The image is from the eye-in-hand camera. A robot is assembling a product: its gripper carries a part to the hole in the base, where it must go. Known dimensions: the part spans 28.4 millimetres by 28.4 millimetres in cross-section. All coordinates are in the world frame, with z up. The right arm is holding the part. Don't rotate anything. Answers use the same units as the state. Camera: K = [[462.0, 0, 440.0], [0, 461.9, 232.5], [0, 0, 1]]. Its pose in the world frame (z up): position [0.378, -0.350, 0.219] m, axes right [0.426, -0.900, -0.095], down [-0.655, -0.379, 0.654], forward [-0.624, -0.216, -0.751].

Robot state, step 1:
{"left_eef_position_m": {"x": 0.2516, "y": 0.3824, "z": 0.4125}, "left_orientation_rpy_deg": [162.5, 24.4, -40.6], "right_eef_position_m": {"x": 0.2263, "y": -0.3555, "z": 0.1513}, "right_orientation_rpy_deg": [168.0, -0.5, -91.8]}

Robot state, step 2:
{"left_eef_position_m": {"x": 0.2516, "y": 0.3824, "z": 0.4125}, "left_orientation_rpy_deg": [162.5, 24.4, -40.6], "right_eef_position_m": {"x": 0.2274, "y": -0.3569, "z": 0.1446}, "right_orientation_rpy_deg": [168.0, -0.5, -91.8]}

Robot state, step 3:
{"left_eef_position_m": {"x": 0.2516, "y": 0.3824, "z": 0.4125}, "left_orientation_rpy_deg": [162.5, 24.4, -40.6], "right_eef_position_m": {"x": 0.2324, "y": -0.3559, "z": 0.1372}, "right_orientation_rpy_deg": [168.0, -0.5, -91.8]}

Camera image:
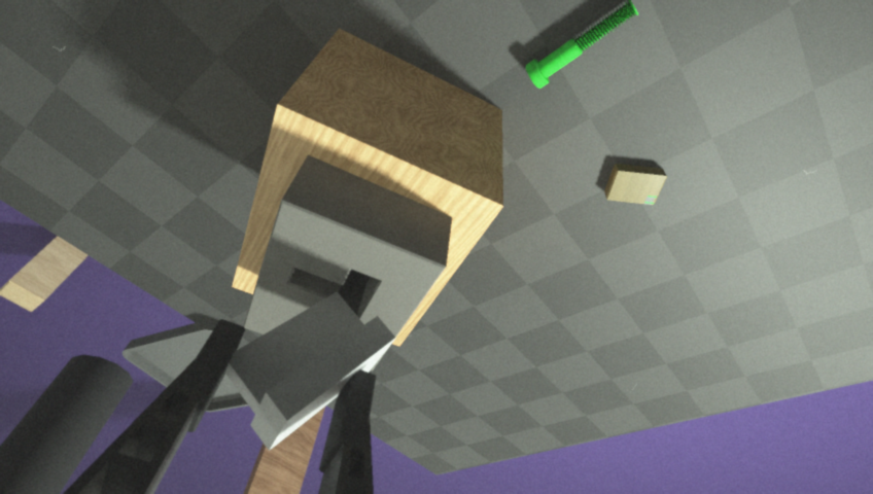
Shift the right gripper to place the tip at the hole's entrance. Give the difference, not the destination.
{"x": 0.0031, "y": 0.0142, "z": -0.0084}

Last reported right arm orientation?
[168.0, -0.5, -91.8]

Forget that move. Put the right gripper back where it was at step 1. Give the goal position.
{"x": 0.2263, "y": -0.3555, "z": 0.1513}

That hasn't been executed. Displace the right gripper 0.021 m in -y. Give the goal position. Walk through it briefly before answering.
Now at {"x": 0.2324, "y": -0.3559, "z": 0.1372}
Move by {"x": 0.0000, "y": -0.0210, "z": 0.0000}
x: 0.2324 + 0.0000 = 0.2324
y: -0.3559 - 0.0210 = -0.3769
z: 0.1372 + 0.0000 = 0.1372
=> {"x": 0.2324, "y": -0.3769, "z": 0.1372}
